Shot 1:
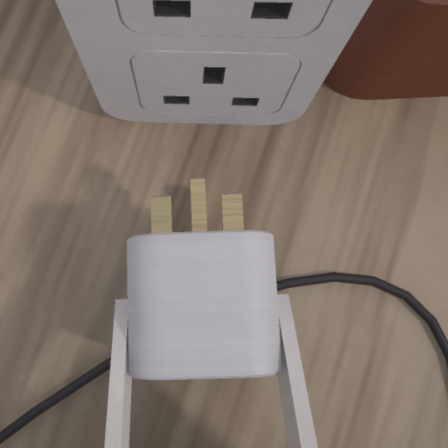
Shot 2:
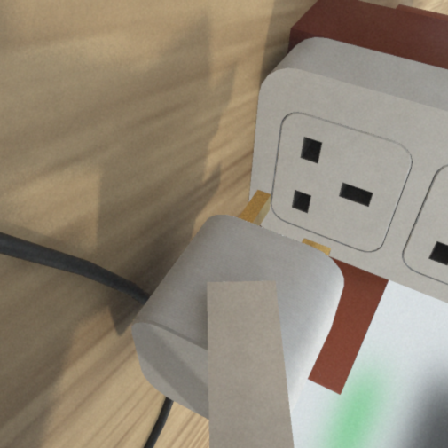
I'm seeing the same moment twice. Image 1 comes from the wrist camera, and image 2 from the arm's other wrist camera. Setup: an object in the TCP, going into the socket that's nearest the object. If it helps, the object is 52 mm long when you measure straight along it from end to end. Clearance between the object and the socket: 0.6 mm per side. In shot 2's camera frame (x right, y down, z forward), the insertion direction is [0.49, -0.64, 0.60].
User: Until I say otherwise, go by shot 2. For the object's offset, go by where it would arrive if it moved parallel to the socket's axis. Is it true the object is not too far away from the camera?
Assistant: Yes
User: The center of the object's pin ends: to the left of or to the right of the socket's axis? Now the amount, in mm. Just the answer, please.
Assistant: left, 2.6 mm
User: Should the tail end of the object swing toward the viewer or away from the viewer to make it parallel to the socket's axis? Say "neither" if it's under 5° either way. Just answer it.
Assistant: neither
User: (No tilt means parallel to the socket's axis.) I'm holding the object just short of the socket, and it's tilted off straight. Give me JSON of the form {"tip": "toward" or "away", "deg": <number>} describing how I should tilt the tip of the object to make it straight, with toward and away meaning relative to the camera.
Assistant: {"tip": "away", "deg": 4}
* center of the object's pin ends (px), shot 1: (196,187)
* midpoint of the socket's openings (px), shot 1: (212,87)
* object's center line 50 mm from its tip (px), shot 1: (203,363)
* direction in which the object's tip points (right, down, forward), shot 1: [-0.03, -0.99, 0.17]
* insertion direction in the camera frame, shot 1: [0.04, -0.99, 0.16]
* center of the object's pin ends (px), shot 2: (292,236)
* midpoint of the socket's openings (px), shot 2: (333,186)
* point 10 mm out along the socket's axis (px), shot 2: (322,205)
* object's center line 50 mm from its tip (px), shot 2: (207,381)
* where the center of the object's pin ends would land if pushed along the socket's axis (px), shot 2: (330,176)
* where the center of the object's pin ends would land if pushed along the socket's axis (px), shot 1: (199,89)
